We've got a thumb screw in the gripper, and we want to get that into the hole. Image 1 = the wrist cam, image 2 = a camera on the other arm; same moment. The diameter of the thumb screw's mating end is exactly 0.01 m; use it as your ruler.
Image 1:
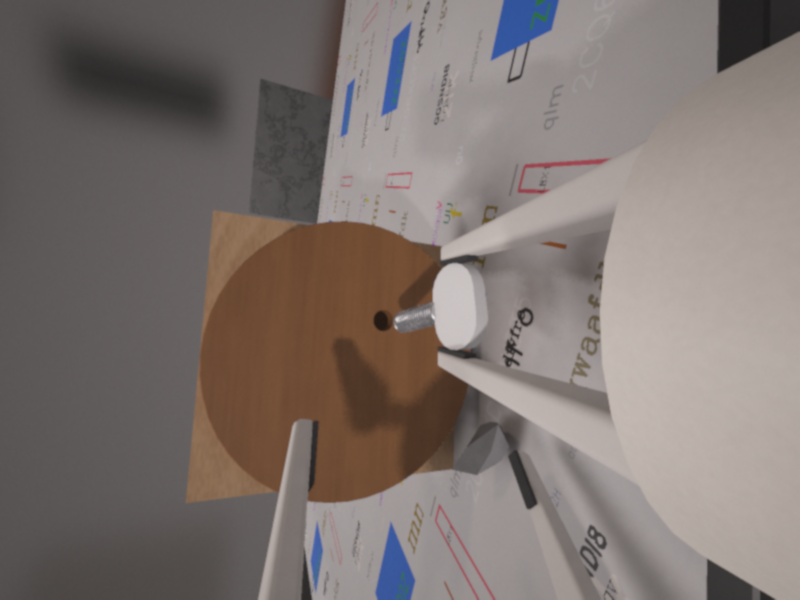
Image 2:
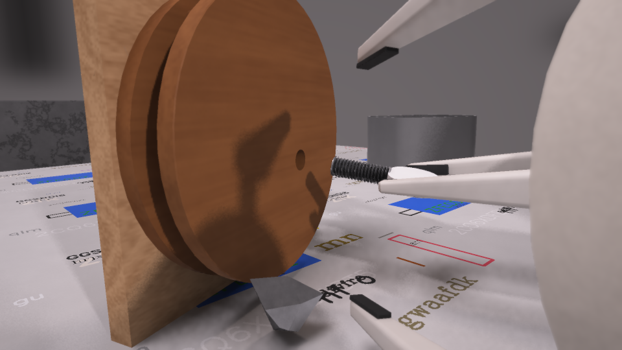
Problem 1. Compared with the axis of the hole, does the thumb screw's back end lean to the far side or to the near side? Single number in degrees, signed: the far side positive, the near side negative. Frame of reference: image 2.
10

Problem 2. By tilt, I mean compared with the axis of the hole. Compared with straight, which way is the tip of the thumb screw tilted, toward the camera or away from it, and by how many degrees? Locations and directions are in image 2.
Toward the camera, 10°

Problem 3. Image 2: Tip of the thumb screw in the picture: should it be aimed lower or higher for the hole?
lower

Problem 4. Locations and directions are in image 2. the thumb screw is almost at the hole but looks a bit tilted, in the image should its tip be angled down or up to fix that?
its tip should be angled down.
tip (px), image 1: [402, 322]
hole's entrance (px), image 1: [383, 320]
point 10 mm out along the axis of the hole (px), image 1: [390, 320]
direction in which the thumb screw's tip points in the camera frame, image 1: [-0.55, 0.20, 0.81]
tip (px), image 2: [332, 166]
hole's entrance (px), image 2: [300, 160]
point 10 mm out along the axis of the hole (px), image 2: [317, 160]
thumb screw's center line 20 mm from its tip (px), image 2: [372, 173]
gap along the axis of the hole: 1.88 cm
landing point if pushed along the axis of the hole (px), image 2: [299, 164]
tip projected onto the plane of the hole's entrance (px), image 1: [387, 322]

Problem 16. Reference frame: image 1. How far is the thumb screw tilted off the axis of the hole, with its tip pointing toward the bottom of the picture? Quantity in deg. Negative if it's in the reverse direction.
8
